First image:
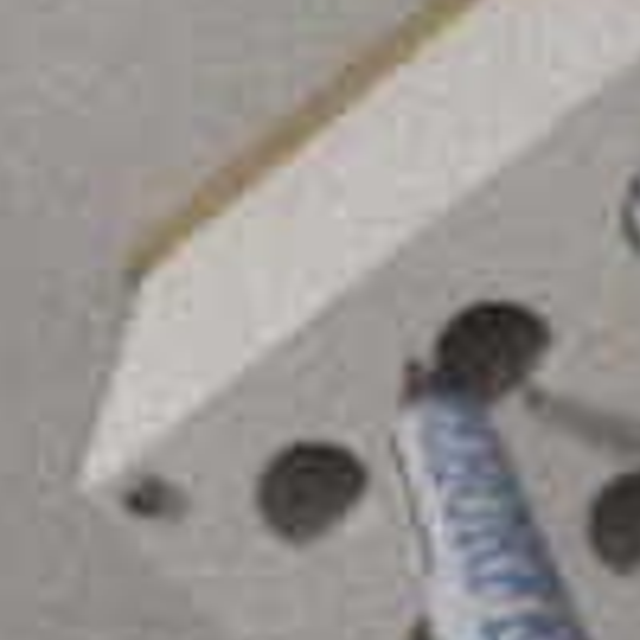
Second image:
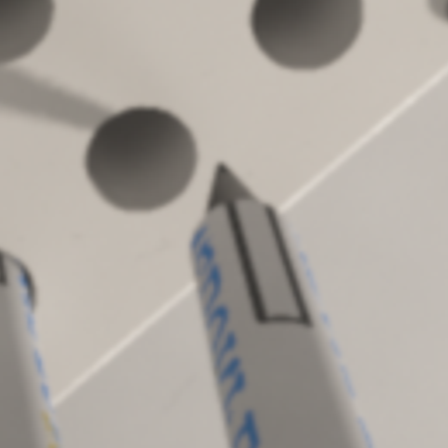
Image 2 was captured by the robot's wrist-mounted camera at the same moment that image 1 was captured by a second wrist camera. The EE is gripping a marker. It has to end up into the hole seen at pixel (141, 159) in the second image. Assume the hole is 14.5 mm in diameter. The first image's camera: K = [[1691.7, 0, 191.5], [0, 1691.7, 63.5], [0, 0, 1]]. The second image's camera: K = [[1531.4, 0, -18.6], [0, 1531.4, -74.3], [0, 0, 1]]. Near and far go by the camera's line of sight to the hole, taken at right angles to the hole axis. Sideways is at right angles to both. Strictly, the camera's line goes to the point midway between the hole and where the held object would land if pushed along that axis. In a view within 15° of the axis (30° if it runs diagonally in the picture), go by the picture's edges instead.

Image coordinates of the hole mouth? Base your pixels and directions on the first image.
(495, 358)

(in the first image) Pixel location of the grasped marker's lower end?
(411, 360)

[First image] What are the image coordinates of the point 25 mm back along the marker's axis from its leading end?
(447, 462)

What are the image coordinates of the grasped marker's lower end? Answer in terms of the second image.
(220, 166)

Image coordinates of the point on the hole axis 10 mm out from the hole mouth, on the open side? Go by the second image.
(155, 192)

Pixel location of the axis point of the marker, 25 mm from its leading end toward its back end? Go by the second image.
(246, 258)

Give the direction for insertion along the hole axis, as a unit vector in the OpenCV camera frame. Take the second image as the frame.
[-0.07, -0.24, 0.97]

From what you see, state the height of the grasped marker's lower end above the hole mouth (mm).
2 mm

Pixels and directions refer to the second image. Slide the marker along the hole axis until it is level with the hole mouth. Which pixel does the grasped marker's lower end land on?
(217, 160)

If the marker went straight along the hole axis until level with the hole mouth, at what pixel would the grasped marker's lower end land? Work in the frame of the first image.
(410, 352)

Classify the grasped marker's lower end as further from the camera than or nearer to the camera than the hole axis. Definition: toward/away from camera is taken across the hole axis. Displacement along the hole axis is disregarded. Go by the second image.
further

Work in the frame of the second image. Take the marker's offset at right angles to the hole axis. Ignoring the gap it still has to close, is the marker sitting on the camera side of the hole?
No

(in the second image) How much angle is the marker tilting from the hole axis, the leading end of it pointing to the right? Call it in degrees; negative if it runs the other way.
6.0

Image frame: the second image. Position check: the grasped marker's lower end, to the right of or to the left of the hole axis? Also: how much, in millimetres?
right, 9 mm
